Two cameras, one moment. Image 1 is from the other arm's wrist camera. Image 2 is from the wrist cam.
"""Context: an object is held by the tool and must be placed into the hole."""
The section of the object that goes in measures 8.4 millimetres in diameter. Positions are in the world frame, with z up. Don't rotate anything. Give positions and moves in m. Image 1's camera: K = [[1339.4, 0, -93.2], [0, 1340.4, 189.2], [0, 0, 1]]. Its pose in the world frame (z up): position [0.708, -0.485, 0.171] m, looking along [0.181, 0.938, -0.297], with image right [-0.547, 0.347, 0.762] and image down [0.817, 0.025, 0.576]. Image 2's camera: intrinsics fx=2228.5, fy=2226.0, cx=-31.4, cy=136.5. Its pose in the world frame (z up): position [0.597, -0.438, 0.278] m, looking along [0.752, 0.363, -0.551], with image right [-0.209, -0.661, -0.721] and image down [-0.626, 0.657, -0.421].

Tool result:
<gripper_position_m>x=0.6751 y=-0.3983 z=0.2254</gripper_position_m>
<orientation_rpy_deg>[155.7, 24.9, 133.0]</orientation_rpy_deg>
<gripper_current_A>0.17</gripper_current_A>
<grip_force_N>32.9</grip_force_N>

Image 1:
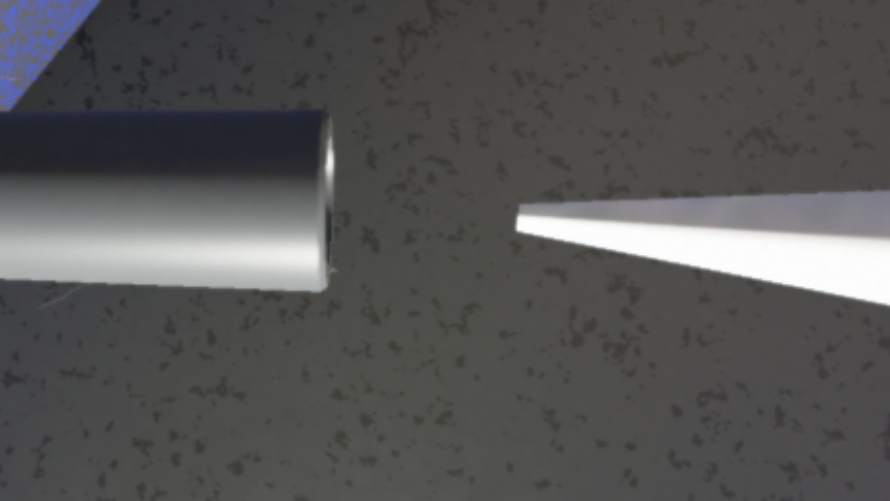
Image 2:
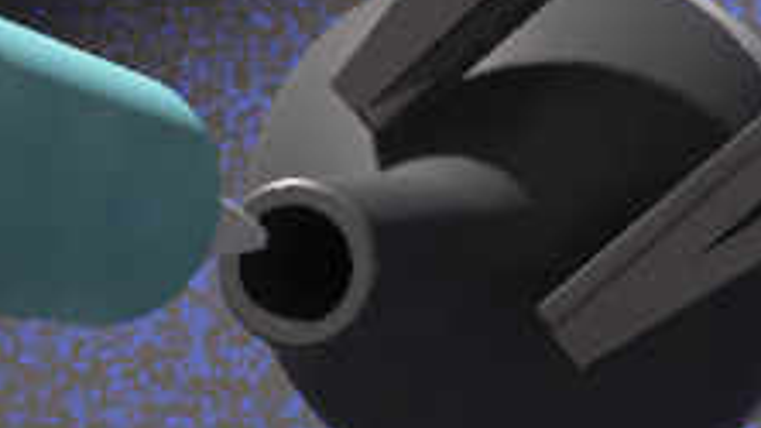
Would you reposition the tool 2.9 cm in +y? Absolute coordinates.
x=0.6751 y=-0.3693 z=0.2254
